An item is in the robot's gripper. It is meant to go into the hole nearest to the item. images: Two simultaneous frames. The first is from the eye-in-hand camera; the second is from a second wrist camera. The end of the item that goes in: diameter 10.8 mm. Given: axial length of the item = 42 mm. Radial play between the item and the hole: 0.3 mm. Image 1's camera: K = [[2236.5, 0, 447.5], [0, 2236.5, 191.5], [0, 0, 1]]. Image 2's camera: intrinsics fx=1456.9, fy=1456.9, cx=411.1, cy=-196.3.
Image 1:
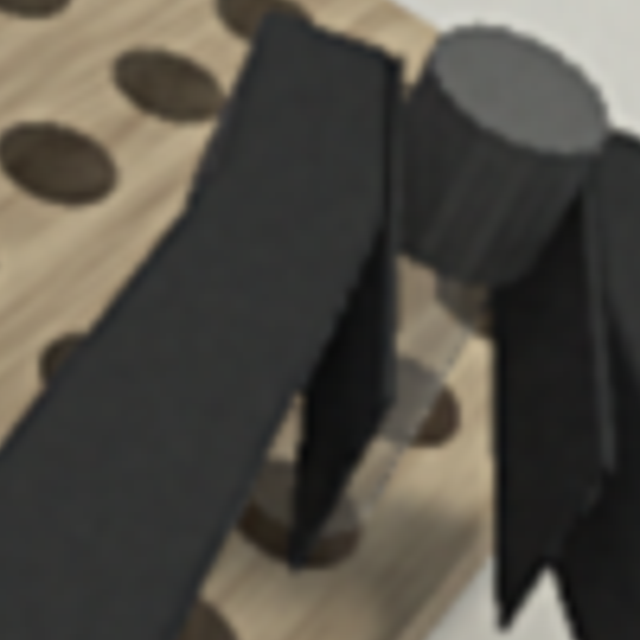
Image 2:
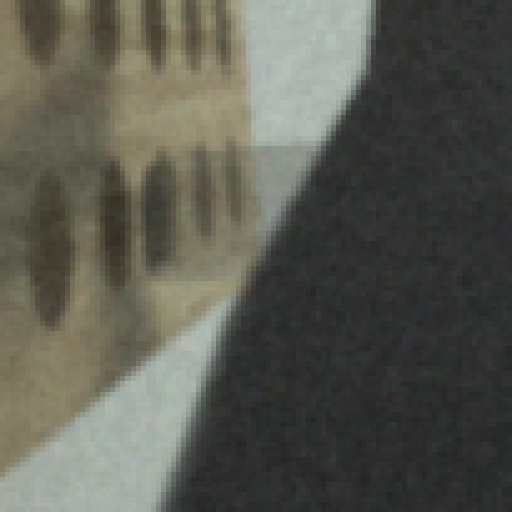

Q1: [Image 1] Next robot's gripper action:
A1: It's lined up and straight, so slide it straight in.
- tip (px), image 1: (305, 486)
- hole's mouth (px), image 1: (294, 512)
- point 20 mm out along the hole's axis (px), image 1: (383, 338)
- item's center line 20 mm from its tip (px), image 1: (400, 310)
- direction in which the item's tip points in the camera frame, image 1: [-0.39, 0.73, 0.57]
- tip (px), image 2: (152, 219)
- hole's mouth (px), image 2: (117, 224)
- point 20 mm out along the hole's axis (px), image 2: (345, 202)
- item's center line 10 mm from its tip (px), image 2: (266, 210)
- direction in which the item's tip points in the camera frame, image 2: [-1.00, 0.09, 0.04]
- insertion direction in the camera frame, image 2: [-0.99, 0.11, 0.04]
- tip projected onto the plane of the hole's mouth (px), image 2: (116, 222)
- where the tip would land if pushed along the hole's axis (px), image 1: (292, 512)
